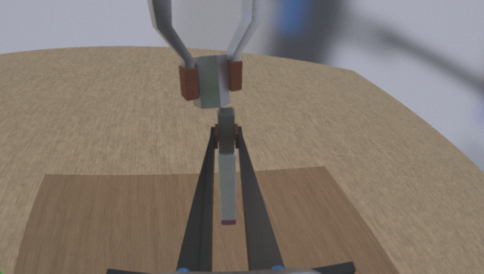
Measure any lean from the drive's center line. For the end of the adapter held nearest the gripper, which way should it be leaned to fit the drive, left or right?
right
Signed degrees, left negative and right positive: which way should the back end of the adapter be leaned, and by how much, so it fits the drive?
+3°
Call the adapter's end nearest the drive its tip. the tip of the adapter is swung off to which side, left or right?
right
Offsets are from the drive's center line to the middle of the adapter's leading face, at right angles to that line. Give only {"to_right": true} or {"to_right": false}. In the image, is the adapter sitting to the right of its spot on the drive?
{"to_right": false}
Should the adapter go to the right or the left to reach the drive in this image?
The right
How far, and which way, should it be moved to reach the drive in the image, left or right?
11 mm right
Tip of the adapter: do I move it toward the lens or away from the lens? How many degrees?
Away from the lens, 12°
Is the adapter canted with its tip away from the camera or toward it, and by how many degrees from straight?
Tip toward the camera, 12°
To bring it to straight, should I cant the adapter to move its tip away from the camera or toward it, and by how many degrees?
Tip away from the camera, 12°
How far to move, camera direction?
4 mm toward the camera.
